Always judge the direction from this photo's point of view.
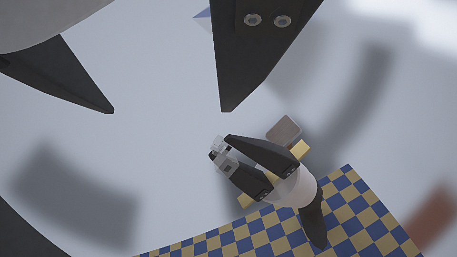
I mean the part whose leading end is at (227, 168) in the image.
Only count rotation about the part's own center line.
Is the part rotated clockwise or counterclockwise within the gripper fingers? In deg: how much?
Counterclockwise, 7.7°
